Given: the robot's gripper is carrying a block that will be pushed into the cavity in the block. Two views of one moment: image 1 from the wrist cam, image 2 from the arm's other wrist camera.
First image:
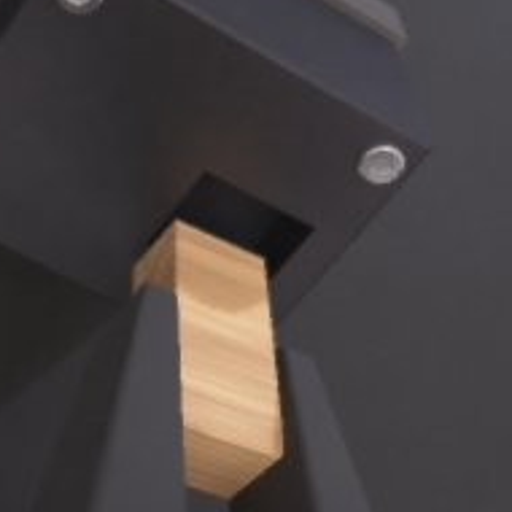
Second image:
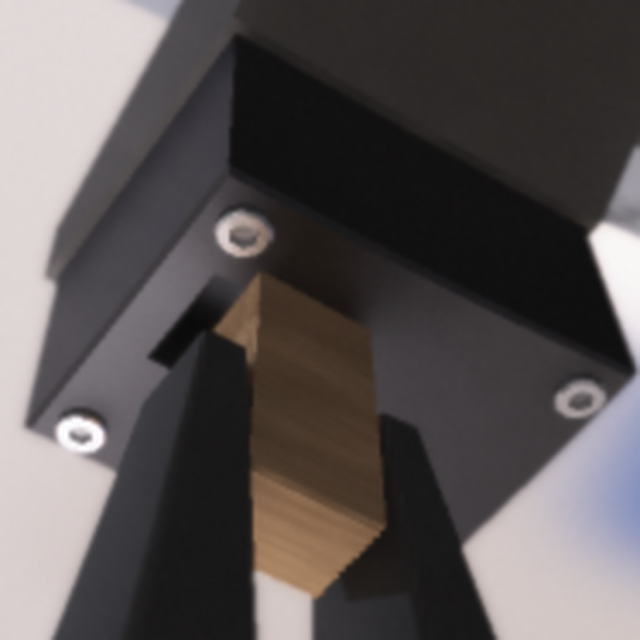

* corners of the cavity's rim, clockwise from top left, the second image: (214, 273), (353, 342), (280, 422), (145, 358)
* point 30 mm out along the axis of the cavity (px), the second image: (244, 540)
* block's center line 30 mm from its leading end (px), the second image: (284, 500)
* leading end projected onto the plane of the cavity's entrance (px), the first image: (198, 257)
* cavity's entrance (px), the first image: (230, 237)
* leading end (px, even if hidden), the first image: (198, 261)
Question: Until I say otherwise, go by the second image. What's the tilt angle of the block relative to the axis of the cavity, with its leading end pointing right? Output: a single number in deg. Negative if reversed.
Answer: 1
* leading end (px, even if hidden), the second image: (288, 333)
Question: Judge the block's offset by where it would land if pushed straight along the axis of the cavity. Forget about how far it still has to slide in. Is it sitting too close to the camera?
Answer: Yes
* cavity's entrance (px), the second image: (248, 351)
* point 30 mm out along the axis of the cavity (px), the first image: (237, 384)
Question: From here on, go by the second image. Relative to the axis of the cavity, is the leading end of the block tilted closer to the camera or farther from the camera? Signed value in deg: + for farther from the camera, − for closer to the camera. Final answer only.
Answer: 6
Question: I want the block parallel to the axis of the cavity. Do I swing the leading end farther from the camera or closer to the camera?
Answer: closer
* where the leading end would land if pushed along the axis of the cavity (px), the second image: (288, 327)
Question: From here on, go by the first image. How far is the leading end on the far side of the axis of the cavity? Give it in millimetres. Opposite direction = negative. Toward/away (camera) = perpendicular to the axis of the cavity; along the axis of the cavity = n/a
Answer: 3.5
